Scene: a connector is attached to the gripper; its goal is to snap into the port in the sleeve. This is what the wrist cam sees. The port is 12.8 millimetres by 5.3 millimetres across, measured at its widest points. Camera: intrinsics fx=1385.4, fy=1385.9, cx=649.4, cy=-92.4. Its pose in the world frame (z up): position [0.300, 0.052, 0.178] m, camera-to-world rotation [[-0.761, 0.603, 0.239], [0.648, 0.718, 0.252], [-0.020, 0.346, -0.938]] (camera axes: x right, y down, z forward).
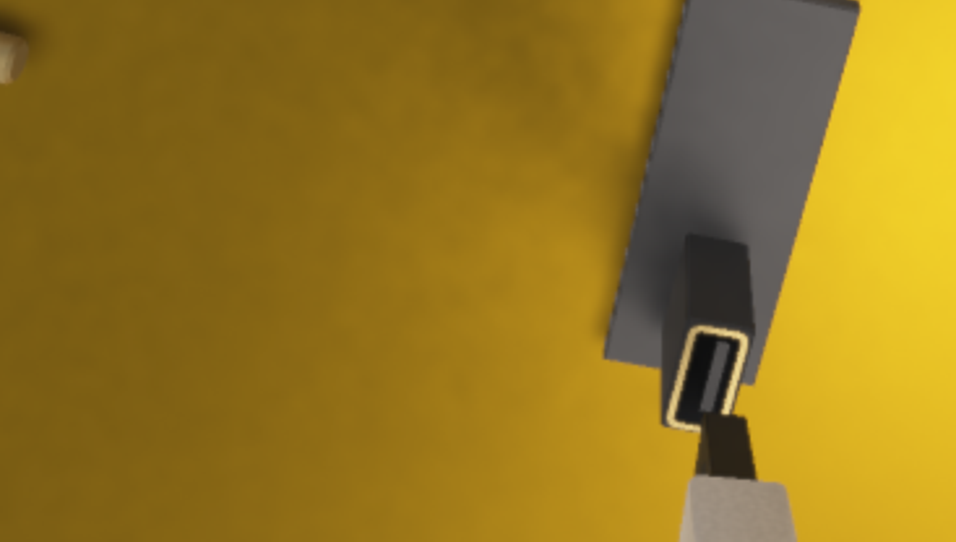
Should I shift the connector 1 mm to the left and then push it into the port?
No. Swing the connector's rear end 3° to the left and 7° further from the camera, pivoting on its tip. Roll it 4° clockwise, as seen from its rear end. Then make that move, and push it straight in.
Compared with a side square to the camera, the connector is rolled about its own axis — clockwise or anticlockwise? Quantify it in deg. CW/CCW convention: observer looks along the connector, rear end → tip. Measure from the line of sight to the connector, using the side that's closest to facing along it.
Clockwise, 15°
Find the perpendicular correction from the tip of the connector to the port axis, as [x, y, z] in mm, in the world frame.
[0.5, -0.7, 0.0]
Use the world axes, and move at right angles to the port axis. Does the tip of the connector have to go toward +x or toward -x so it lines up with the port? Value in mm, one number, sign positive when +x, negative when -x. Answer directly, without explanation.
0
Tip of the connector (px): (716, 463)
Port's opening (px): (707, 380)
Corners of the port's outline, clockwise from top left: (696, 330), (742, 338), (717, 429), (672, 421)
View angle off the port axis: 39°
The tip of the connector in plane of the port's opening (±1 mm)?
No
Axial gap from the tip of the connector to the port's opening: 13 mm
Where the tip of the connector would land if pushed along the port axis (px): (714, 382)
